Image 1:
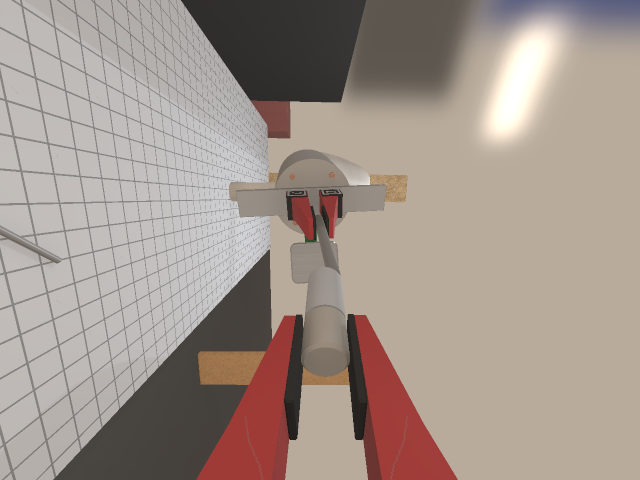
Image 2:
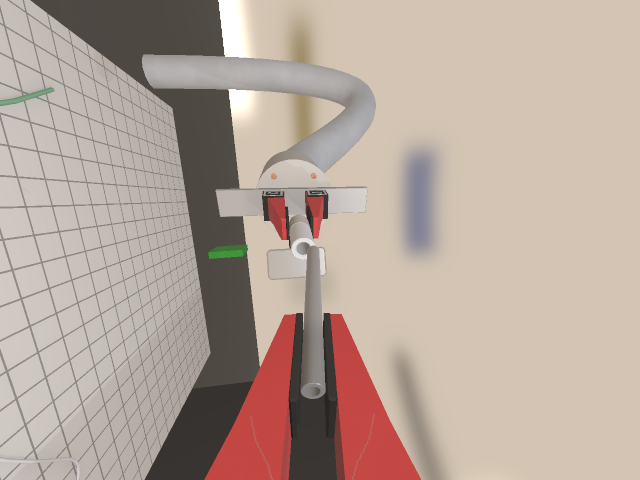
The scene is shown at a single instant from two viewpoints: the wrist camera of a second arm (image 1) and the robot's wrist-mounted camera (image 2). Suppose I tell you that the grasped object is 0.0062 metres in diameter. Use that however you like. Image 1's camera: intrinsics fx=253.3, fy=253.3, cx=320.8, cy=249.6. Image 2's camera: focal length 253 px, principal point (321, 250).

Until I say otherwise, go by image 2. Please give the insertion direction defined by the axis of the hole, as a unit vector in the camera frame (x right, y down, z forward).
[-0.14, -0.45, 0.88]
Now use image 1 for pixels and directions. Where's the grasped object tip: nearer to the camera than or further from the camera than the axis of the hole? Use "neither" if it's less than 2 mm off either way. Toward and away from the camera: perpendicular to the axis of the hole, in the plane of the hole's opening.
further
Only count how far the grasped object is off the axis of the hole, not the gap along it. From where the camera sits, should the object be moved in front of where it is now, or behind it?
in front
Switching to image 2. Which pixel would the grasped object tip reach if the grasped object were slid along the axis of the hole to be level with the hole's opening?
(310, 241)
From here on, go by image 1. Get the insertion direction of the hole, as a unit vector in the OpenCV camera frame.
[-0.01, 0.46, -0.89]
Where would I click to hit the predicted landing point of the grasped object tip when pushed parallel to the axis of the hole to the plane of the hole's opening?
(334, 289)
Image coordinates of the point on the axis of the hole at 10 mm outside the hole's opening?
(324, 268)
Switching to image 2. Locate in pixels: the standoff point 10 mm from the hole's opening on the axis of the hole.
(304, 257)
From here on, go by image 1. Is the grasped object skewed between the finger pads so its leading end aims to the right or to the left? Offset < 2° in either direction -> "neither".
neither
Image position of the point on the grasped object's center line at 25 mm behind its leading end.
(326, 250)
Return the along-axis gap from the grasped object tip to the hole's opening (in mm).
12 mm
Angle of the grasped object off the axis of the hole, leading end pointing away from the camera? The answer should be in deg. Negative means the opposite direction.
+1
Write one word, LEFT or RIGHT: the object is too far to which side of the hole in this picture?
RIGHT
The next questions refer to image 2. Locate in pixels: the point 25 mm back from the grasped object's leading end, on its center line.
(313, 278)
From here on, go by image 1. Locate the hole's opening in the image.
(324, 280)
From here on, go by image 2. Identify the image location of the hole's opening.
(303, 249)
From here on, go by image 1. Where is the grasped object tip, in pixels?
(333, 274)
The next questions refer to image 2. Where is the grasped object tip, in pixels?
(313, 251)
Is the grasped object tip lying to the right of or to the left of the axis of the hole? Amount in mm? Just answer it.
right, 5 mm
